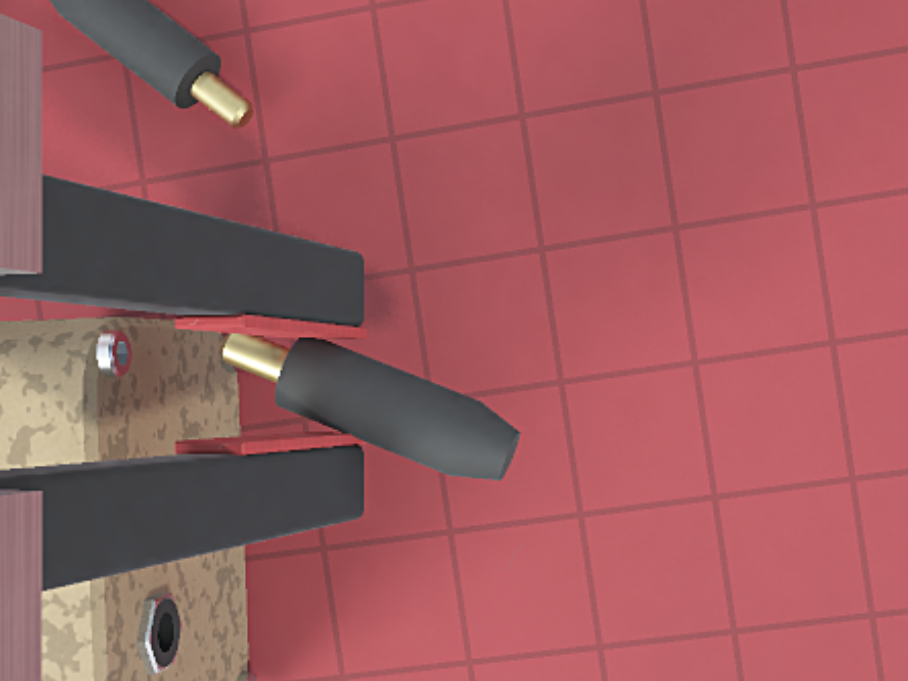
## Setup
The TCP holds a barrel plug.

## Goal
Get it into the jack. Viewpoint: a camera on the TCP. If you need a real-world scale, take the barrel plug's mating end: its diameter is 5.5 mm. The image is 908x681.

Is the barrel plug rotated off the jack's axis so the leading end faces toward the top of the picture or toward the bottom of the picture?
up

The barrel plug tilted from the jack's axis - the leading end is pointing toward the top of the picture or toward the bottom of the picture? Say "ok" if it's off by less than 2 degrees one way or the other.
up

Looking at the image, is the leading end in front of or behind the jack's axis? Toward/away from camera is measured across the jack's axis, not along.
in front

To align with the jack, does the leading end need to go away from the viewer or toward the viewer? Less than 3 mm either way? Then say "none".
away

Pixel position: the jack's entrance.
[165, 632]

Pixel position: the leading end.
[227, 343]

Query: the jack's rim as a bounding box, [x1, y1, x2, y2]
[157, 612, 173, 652]

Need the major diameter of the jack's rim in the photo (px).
40 px

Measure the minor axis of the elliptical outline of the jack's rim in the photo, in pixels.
16 px

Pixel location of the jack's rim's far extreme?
[173, 630]

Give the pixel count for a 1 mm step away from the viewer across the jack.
2.9

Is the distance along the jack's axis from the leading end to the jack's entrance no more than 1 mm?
no

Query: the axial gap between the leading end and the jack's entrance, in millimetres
12.0 mm

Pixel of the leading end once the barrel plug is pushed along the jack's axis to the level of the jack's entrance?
[150, 346]

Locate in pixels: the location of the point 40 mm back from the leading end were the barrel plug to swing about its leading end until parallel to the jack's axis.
[493, 334]

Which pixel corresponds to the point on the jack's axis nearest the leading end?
[241, 632]

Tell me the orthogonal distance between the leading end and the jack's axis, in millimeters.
43.5 mm
